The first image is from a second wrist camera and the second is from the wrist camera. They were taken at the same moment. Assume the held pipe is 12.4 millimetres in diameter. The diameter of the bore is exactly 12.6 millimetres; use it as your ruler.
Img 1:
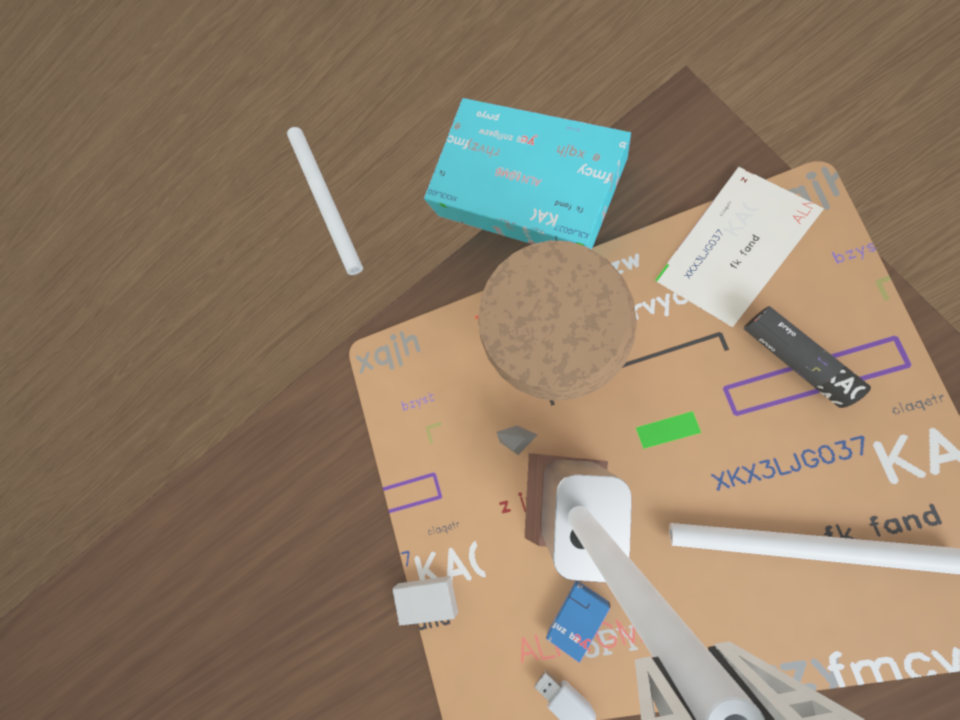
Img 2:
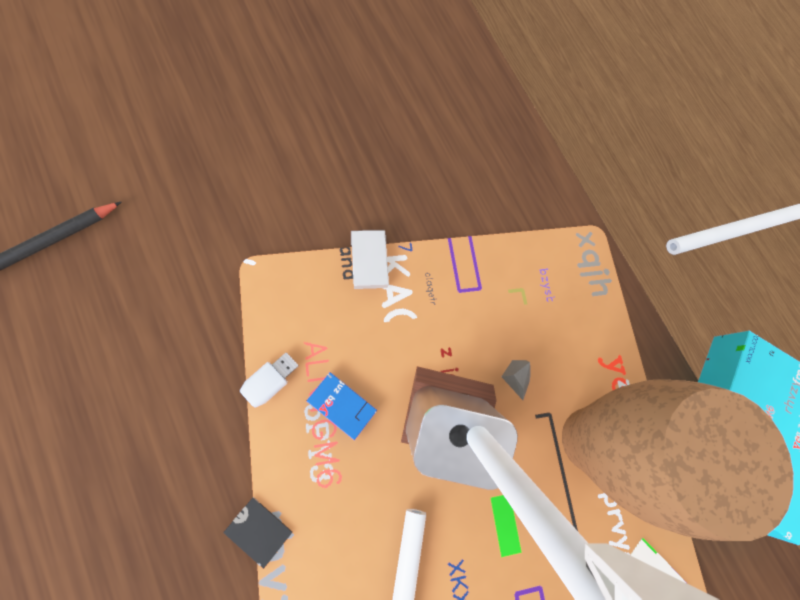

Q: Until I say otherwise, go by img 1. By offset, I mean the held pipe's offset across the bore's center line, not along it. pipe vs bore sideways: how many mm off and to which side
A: 1 mm, left
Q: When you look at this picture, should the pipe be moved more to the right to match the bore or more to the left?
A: right
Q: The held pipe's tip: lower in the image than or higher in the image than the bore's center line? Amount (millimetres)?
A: Higher, 10 mm
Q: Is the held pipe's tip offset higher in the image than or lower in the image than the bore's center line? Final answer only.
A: Higher
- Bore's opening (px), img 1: (581, 537)
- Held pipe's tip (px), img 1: (579, 518)
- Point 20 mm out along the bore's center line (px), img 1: (591, 552)
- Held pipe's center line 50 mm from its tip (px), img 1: (607, 555)
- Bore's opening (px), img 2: (460, 435)
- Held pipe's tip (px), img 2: (478, 437)
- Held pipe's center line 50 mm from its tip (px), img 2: (509, 477)
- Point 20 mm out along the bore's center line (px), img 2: (469, 449)
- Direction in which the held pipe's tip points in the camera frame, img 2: [-0.07, 0.00, 1.00]
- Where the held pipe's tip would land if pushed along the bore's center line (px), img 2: (477, 437)
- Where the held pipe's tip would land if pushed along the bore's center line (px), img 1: (579, 517)
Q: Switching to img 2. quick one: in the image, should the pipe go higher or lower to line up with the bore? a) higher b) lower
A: a
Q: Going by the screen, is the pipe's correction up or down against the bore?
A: The correction is up on the screen.
